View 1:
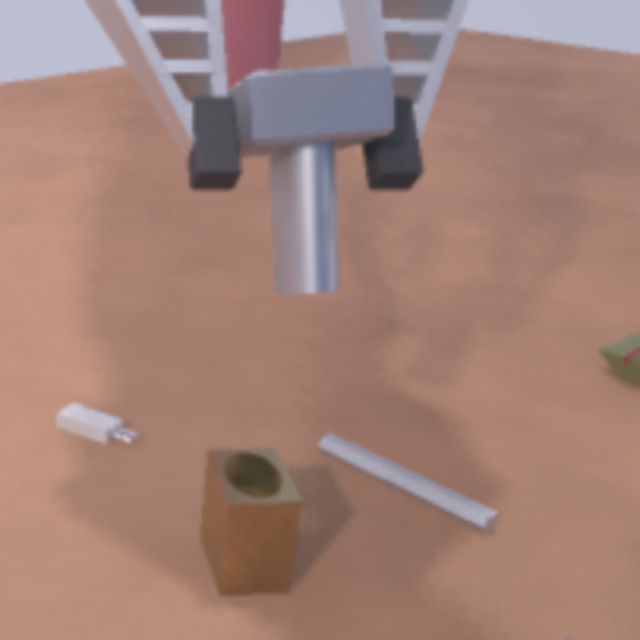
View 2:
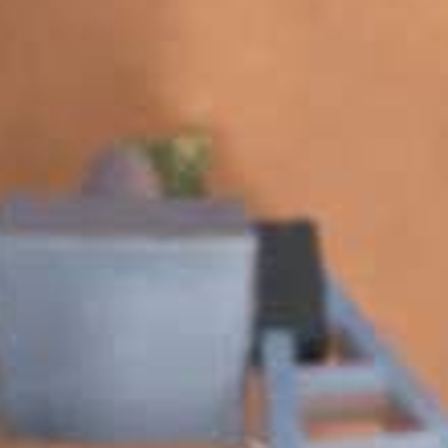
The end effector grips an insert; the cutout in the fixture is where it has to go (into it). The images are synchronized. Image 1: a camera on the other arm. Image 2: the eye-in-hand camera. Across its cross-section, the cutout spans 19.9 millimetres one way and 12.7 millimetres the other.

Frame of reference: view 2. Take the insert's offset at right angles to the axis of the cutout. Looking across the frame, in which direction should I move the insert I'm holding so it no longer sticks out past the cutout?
To the right.
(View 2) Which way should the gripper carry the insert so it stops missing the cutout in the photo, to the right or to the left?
It should carry it to the right.
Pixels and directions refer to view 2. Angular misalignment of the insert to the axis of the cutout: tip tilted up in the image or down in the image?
Up
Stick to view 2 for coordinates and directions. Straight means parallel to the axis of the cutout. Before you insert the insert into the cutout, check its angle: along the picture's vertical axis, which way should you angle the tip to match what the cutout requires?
Down
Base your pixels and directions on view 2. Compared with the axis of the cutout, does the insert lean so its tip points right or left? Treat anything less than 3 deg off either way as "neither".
neither
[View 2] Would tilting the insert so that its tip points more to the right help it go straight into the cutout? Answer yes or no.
yes
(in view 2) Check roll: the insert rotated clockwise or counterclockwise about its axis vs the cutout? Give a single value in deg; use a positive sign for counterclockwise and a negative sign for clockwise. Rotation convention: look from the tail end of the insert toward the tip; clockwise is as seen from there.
+1
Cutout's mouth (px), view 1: [252, 474]
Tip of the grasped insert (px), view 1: [305, 291]
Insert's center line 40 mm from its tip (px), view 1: [299, 91]
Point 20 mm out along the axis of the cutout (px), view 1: [261, 396]
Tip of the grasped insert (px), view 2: [120, 206]
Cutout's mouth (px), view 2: [165, 196]
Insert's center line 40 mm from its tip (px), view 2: [120, 342]
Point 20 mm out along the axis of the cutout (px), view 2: [167, 199]
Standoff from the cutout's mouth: 43.9 mm
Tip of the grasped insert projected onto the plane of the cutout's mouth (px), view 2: [128, 197]
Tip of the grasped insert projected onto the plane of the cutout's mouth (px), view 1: [283, 472]
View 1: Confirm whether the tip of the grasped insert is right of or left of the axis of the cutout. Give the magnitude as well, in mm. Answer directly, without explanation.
Right, 6.6 mm
